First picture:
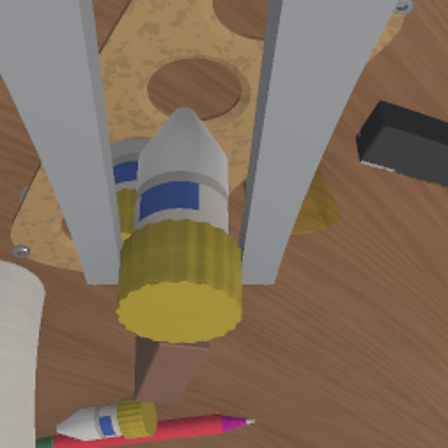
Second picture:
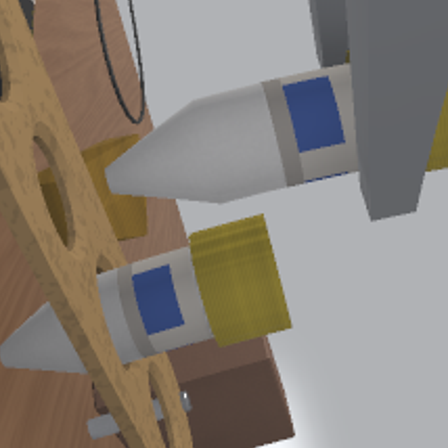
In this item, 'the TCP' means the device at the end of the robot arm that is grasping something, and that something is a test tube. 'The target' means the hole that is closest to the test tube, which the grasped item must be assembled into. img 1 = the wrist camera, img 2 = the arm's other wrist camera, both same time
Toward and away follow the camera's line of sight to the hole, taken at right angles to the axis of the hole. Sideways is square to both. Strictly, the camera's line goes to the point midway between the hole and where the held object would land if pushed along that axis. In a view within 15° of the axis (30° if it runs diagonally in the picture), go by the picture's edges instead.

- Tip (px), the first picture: [184, 114]
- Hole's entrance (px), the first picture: [194, 94]
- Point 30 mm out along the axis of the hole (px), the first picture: [194, 189]
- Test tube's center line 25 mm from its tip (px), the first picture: [182, 197]
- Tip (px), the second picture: [109, 180]
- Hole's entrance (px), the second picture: [60, 190]
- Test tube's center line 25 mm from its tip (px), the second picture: [268, 136]
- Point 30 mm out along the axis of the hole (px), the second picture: [245, 134]
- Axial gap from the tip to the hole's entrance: 8 mm
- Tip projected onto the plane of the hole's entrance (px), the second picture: [59, 197]
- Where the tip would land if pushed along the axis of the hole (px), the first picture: [184, 90]
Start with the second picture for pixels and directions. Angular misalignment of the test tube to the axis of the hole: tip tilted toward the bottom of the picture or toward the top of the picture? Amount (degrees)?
0°
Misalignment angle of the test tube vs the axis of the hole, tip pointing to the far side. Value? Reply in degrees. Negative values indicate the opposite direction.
1
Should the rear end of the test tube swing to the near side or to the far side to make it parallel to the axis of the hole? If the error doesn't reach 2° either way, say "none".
none
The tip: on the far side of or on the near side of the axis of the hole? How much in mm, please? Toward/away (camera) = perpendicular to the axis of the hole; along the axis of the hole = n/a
Near side, 2 mm
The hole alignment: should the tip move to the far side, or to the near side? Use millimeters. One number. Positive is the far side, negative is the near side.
2
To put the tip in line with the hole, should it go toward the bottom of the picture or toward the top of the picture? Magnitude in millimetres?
Up, 1 mm
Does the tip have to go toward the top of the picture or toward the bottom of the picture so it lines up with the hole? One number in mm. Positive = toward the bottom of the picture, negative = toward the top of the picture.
-1
